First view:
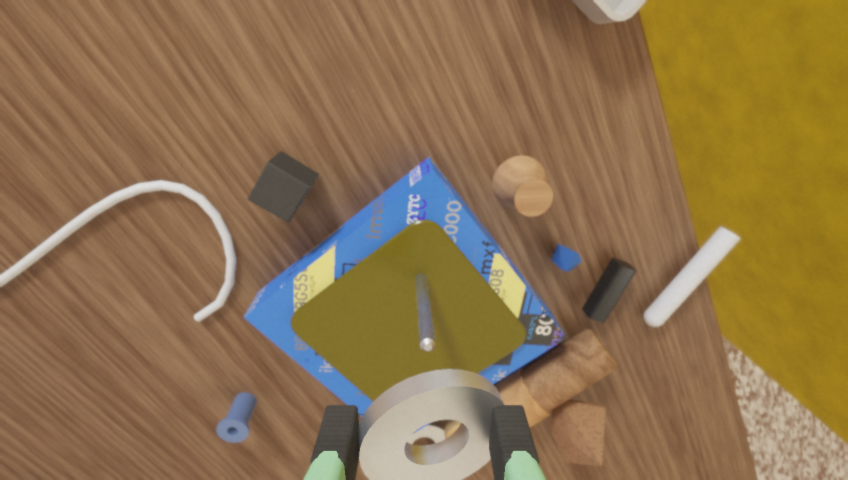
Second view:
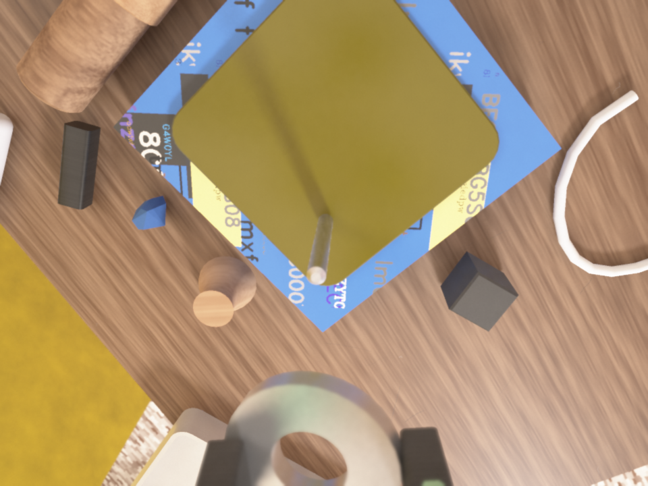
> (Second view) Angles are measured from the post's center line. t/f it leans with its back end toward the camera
true
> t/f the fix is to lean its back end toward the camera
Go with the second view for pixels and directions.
false
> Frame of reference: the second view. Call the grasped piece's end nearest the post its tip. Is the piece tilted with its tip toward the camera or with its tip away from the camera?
It's tilted 3.1° with its tip away from the camera.
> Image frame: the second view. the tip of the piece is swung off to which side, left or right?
right
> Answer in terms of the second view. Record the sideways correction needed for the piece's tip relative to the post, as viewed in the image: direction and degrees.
Left, 11.5°
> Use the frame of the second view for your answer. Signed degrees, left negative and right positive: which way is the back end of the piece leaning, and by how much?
-11.5°
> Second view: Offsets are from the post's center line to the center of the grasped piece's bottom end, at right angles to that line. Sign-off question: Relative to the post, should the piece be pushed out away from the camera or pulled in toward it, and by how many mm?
In toward the camera, 16 mm
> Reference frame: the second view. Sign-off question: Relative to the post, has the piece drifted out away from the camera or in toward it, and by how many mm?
Out away from the camera, 16 mm
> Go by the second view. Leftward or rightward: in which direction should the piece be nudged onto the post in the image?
Leftward
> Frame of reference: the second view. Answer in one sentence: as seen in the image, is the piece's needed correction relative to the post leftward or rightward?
Its needed correction is leftward.
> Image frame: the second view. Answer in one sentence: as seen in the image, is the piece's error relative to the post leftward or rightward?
Its error is rightward.
